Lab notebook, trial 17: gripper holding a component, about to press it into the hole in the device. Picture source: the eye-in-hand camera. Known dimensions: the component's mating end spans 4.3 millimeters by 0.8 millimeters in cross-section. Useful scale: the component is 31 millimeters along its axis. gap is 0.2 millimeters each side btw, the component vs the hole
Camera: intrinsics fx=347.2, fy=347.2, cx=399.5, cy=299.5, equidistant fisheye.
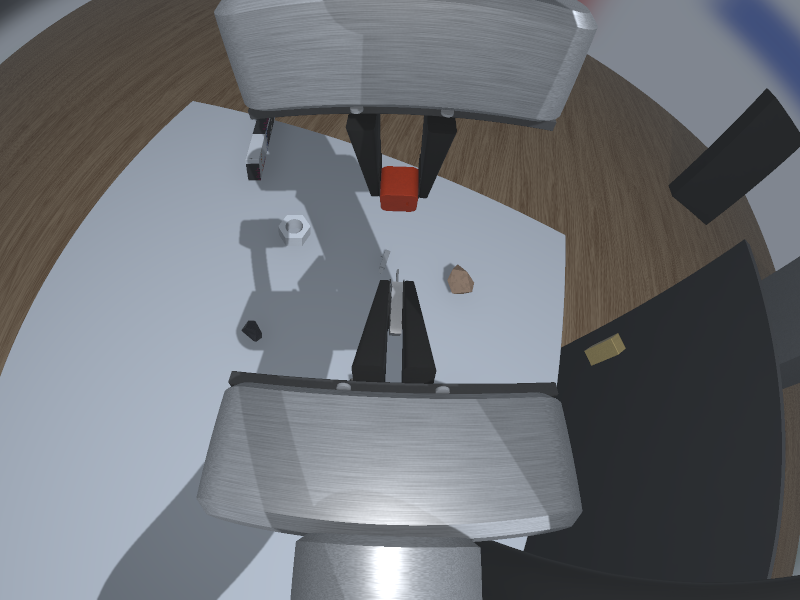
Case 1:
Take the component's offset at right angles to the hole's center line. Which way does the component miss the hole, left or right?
left
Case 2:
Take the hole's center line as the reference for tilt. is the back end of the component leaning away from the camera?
no
